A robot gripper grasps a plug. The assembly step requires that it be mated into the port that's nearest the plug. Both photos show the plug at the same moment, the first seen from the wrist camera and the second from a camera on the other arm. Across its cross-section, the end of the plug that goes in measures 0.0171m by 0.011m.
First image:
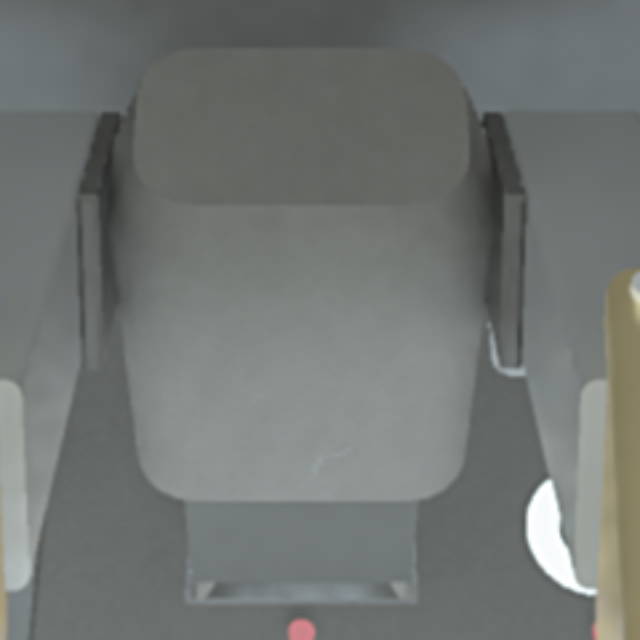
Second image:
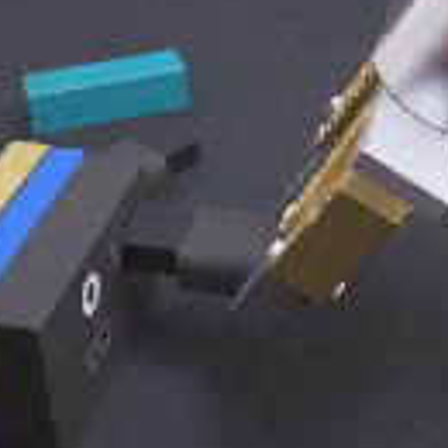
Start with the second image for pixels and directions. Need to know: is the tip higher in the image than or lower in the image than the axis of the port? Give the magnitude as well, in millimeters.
0.1 mm higher
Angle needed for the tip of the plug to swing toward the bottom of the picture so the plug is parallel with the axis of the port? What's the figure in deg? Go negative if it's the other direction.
0
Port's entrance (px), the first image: (301, 530)
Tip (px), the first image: (301, 518)
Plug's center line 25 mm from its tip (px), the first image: (301, 359)
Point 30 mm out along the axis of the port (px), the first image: (299, 338)
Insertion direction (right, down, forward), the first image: [0.00, 0.68, 0.74]
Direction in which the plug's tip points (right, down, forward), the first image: [0.00, 0.68, 0.74]
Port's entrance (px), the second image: (123, 239)
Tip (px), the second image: (131, 240)
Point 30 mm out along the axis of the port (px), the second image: (228, 251)
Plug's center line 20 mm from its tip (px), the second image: (200, 248)
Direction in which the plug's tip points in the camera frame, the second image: [-0.96, -0.08, 0.26]
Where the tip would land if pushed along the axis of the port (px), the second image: (123, 239)
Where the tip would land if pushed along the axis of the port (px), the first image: (301, 531)
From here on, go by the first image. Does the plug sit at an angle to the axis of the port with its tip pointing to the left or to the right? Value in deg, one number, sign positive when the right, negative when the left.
0
